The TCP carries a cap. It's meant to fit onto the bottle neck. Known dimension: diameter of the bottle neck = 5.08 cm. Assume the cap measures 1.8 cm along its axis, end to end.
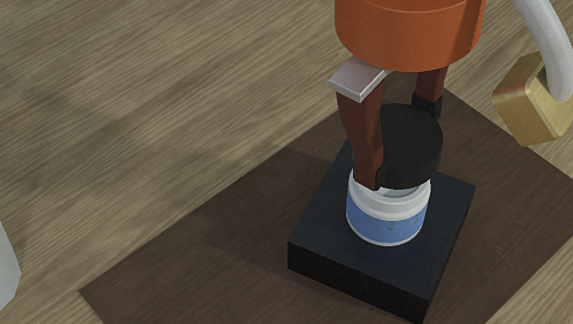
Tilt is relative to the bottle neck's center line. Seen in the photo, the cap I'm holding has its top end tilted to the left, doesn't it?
Yes
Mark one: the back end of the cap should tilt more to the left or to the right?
right
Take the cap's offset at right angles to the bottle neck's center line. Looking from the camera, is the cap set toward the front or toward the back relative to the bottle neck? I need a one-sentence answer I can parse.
It is set toward the front.
